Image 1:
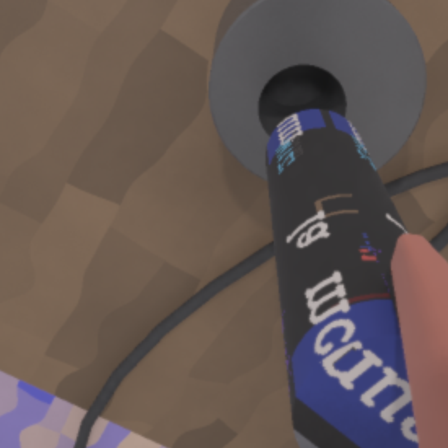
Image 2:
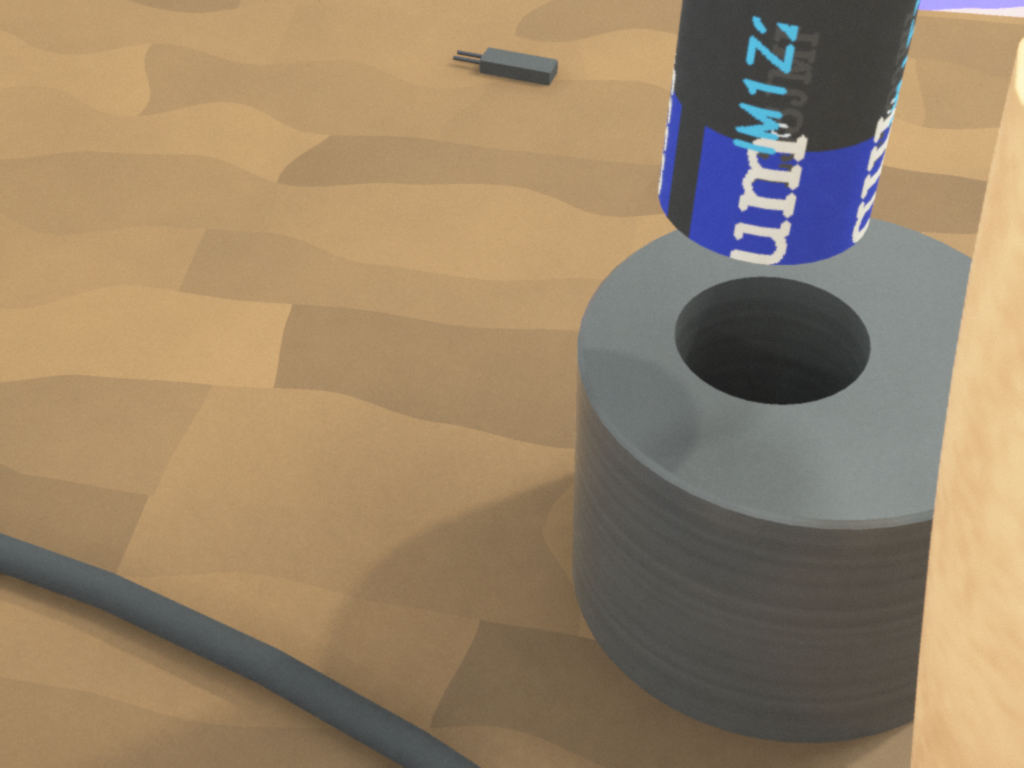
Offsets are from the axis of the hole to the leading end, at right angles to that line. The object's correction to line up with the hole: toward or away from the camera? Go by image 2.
Away
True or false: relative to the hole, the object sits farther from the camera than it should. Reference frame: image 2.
False
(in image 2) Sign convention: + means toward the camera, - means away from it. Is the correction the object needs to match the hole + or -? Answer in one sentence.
The correction is -.
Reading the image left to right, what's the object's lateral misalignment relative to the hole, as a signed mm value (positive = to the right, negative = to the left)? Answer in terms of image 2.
-3.5 mm
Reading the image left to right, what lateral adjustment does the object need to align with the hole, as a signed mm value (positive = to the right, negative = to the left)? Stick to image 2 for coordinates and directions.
+3.5 mm
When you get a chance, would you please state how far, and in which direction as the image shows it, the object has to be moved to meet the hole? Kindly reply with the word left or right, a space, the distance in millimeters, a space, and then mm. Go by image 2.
right 3.5 mm
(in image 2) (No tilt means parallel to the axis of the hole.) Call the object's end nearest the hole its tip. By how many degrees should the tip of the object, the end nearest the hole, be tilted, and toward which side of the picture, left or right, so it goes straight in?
2.9° to the right
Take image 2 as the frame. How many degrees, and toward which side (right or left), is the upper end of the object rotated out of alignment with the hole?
2.9° to the right
